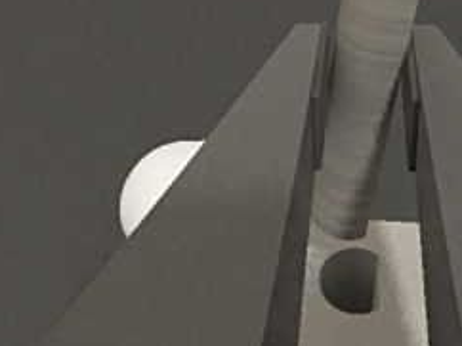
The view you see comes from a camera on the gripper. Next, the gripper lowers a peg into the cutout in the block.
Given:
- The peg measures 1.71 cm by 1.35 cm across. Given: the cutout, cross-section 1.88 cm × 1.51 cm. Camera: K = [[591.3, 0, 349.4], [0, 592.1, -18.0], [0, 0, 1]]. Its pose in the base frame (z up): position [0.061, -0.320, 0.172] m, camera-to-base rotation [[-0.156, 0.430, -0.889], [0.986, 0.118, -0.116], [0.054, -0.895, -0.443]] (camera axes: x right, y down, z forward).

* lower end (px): (345, 210)
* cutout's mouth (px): (356, 279)
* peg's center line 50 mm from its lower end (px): (380, 30)
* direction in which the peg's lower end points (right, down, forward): [-0.14, 0.89, 0.44]
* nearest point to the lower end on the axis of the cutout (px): (361, 215)
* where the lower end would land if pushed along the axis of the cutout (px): (340, 273)
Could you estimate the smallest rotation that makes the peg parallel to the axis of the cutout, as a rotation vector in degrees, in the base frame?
[5, 1, 0]
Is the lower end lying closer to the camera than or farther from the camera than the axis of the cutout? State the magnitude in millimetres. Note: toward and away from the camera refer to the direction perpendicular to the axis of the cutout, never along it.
farther, 1.1 mm
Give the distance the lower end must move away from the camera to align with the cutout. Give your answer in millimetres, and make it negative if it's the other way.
-1.1
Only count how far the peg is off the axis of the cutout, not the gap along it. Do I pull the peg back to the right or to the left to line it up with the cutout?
right
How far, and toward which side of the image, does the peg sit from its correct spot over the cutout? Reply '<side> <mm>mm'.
left 4.0mm
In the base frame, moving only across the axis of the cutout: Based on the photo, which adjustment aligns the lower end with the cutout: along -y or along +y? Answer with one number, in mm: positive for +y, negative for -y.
4.1
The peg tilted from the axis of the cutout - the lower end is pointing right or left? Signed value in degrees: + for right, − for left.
-5.1
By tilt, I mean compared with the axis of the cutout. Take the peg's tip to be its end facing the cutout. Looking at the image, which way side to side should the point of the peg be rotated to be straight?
Right
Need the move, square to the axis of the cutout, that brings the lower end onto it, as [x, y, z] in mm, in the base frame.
[0.8, 4.1, 0.0]
